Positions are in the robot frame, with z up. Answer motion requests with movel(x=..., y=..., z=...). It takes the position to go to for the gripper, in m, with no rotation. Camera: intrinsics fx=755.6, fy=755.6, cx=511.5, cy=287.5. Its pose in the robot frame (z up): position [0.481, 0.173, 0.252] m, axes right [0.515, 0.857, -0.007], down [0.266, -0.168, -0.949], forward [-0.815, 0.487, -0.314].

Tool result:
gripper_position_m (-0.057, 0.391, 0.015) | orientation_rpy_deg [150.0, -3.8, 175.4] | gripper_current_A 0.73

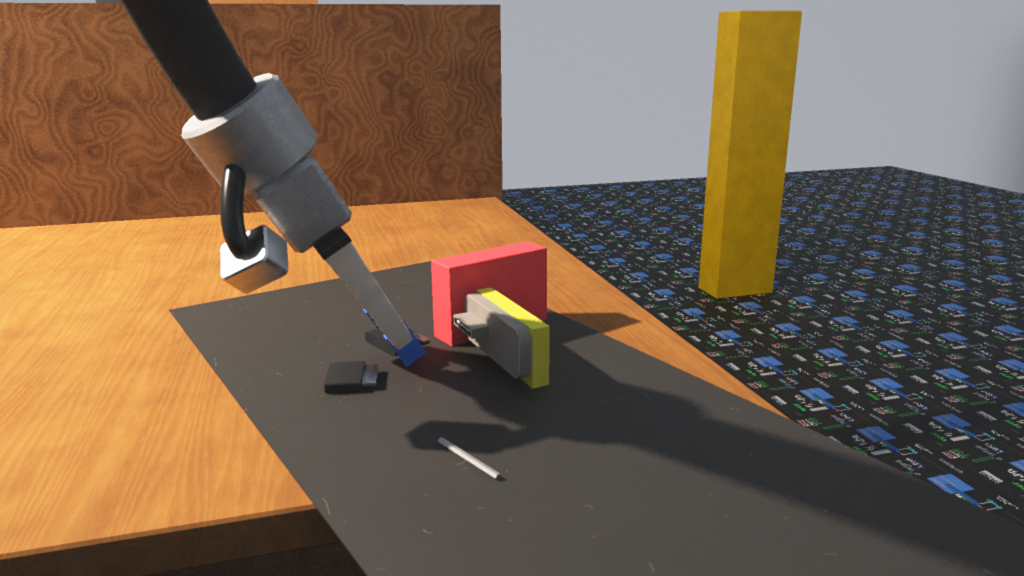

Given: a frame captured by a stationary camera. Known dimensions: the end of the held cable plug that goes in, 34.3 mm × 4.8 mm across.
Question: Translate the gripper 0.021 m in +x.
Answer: movel(x=-0.036, y=0.391, z=0.015)

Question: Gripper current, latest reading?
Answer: 0.73 A
